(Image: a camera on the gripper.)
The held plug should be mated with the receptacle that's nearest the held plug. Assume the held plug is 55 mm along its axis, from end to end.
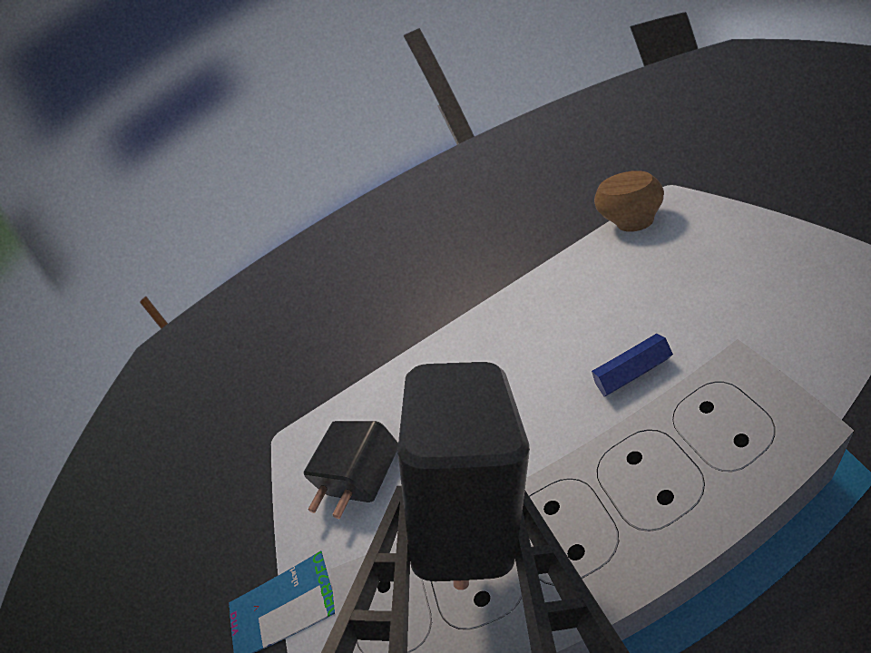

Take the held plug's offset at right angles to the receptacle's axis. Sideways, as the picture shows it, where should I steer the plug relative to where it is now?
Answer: Further left

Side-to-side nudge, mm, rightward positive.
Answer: -2.3 mm

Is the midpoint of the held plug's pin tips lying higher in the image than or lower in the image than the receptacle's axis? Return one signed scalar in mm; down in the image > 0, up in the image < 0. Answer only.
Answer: 1.4

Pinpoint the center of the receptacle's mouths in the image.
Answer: x=473, y=574

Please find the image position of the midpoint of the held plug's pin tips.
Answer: x=459, y=558

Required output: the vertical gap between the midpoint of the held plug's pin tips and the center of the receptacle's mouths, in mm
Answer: 16.9

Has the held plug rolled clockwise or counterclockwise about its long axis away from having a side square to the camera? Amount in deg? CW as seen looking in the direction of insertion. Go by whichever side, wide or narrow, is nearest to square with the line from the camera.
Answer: 3 degrees counterclockwise

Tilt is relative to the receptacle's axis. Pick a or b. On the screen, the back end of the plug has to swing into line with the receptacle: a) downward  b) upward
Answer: a

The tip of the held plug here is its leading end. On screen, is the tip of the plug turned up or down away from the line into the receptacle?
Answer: down

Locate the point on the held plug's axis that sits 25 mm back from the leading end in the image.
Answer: x=459, y=499

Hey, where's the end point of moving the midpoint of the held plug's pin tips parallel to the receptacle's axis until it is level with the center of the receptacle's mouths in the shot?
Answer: x=480, y=576

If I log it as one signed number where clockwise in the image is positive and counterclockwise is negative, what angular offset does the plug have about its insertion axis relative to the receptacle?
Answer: 11°

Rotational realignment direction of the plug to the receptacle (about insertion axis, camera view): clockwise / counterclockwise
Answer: counterclockwise

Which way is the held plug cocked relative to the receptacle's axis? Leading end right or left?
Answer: left

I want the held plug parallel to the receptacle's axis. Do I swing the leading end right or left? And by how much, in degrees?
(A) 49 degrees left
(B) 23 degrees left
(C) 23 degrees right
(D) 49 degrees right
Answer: C
